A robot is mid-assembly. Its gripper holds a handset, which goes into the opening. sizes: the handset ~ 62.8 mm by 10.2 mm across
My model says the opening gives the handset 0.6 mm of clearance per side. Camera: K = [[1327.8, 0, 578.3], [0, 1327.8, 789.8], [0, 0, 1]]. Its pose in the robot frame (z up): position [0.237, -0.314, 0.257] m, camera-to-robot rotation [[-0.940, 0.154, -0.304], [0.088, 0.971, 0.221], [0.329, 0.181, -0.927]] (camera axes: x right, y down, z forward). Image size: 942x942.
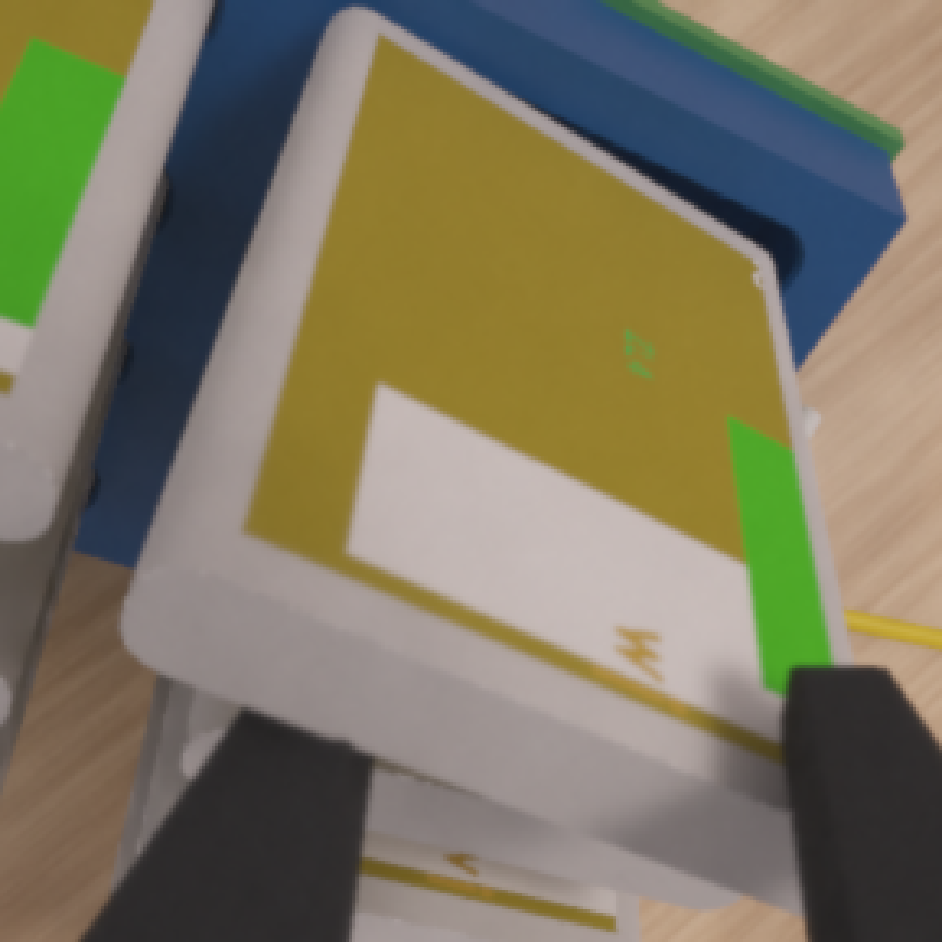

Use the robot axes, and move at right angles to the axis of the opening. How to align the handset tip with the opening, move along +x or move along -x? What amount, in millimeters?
-x, 2.8 mm
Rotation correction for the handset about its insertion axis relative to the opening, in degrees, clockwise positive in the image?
-5
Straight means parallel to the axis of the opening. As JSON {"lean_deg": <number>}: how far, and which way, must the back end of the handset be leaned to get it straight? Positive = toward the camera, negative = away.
{"lean_deg": -5}
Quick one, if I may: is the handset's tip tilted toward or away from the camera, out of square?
Away
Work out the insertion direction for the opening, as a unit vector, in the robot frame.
[-0.28, -0.65, -0.70]
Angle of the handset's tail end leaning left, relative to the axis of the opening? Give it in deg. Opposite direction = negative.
+1
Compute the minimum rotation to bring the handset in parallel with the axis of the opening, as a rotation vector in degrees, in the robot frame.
[-5, -1, 2]
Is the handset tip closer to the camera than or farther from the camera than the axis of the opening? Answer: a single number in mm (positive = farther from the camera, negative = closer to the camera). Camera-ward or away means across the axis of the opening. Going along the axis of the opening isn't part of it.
-2.9
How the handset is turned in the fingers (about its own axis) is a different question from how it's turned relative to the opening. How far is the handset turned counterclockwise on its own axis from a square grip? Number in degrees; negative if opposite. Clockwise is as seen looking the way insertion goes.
-31
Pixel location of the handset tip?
[559, 174]
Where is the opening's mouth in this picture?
[579, 181]
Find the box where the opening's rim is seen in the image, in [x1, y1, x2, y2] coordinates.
[336, 41, 799, 299]
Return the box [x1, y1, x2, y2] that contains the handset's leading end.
[320, 13, 773, 310]
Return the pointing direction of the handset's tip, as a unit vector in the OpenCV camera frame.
[0.00, -0.75, 0.67]
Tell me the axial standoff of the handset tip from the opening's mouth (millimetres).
3.4 mm
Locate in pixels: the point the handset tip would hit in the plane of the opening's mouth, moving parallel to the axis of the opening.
[559, 160]
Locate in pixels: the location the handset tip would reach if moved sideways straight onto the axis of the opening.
[580, 196]
